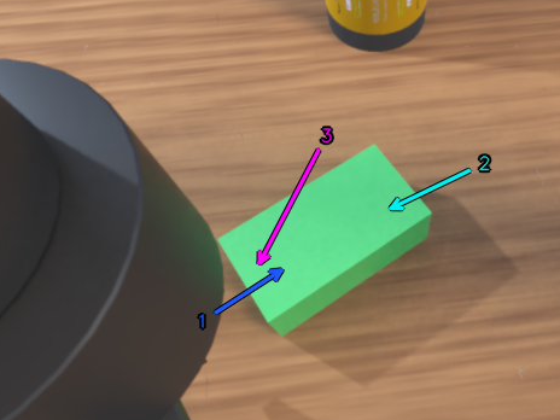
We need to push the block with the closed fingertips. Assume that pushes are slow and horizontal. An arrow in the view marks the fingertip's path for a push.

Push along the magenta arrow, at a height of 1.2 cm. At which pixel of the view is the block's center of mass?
(329, 238)

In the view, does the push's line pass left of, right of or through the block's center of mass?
Left of it

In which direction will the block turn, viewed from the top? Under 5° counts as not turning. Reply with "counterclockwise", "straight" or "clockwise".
counterclockwise
